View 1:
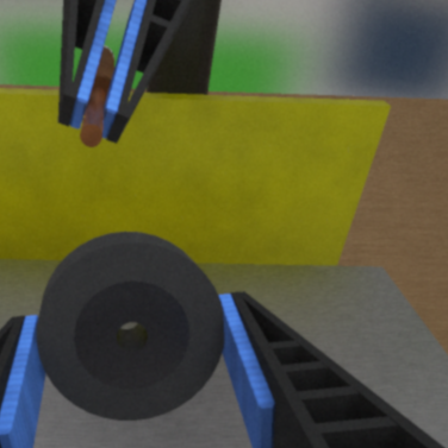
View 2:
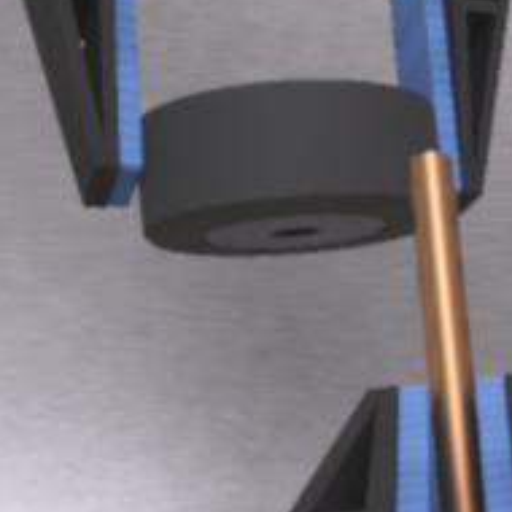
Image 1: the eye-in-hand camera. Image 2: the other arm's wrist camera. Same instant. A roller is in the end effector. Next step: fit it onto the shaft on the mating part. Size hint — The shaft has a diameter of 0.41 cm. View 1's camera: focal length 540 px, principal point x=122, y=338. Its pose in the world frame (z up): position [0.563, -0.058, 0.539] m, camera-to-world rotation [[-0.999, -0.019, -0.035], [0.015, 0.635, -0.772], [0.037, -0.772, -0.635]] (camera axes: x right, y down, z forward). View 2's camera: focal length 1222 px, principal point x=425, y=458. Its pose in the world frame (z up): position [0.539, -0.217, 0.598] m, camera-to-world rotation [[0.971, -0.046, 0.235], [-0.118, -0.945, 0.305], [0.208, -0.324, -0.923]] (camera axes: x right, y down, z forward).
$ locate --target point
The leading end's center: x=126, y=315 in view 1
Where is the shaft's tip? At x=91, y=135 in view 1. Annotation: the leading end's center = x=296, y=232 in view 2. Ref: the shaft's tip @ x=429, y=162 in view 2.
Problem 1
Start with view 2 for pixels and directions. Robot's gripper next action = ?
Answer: Tilt the roller's back end 12° to the far side, pivoting on its leading end. Move the roller 14 mm right and 32 mm to the near side. Then slide it straight on.
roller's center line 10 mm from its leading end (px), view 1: x=130, y=332
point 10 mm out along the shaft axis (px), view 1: x=89, y=148
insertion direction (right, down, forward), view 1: [-0.02, -0.53, 0.85]
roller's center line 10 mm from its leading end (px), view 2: x=287, y=146
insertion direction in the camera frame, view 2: [0.09, 0.98, -0.18]
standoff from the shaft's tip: 7 mm
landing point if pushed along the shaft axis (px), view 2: x=300, y=288
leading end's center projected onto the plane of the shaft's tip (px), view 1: x=125, y=300
